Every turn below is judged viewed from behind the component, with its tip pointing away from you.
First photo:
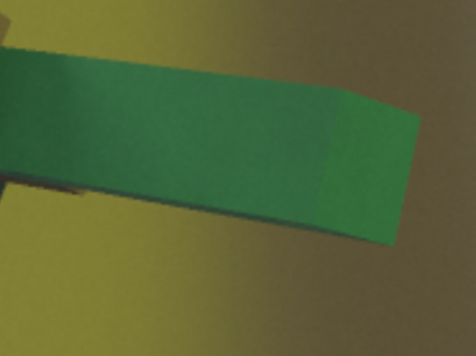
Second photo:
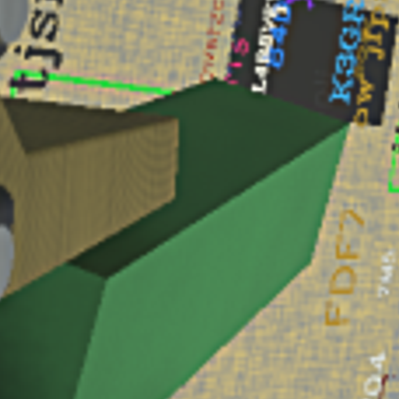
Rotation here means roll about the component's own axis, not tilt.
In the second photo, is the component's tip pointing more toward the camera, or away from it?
Away
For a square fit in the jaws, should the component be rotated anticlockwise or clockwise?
Anticlockwise
